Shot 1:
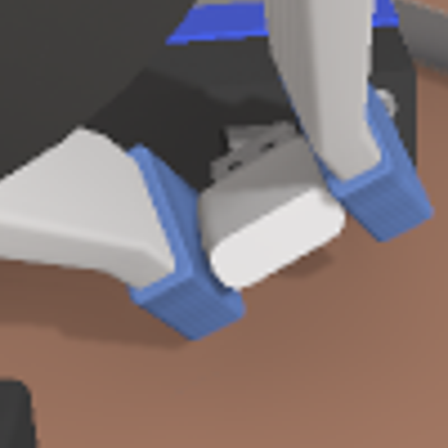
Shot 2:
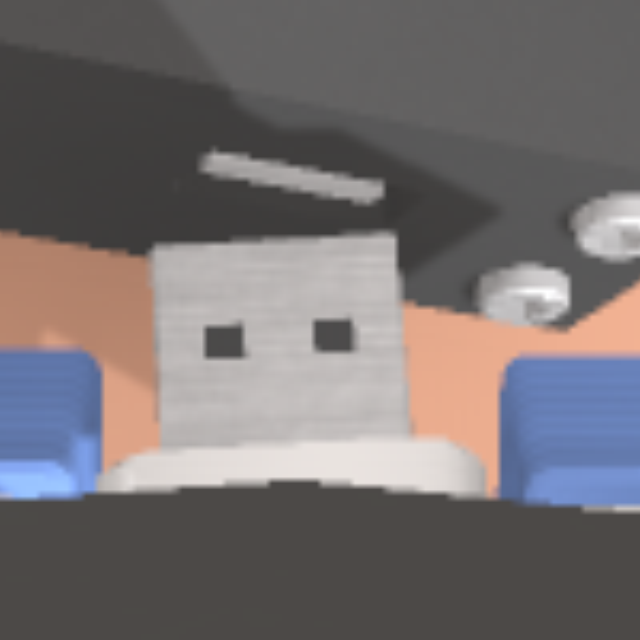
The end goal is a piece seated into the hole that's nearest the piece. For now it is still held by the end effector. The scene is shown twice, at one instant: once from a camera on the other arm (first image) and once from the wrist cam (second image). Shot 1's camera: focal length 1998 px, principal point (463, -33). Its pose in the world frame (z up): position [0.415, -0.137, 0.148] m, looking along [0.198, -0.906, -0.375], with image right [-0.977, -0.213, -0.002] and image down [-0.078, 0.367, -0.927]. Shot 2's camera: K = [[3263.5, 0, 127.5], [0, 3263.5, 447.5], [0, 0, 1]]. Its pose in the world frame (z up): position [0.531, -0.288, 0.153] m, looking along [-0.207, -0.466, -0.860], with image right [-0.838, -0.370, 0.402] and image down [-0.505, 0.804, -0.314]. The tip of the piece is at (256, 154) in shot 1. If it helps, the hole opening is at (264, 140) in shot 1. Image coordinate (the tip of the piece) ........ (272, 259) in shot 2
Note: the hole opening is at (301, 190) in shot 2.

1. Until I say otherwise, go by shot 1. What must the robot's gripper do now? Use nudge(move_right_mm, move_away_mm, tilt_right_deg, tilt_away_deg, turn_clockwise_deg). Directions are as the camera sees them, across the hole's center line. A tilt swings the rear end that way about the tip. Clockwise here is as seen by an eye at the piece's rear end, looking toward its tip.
nudge(1.6, 0.1, -1, 7, 26)
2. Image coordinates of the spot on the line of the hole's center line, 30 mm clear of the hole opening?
(289, 245)
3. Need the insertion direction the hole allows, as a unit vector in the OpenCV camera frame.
[-0.20, -0.37, 0.91]
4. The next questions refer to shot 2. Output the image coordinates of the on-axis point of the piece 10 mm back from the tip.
(284, 439)
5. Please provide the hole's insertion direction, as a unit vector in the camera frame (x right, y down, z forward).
[0.00, -0.94, 0.34]
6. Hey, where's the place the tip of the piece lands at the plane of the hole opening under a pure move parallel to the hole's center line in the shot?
(271, 186)
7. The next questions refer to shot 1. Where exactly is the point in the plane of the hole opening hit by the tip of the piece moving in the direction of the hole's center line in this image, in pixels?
(253, 142)
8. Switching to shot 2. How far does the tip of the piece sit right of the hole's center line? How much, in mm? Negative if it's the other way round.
-1.5
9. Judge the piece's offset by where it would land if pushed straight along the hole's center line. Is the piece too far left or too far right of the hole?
left
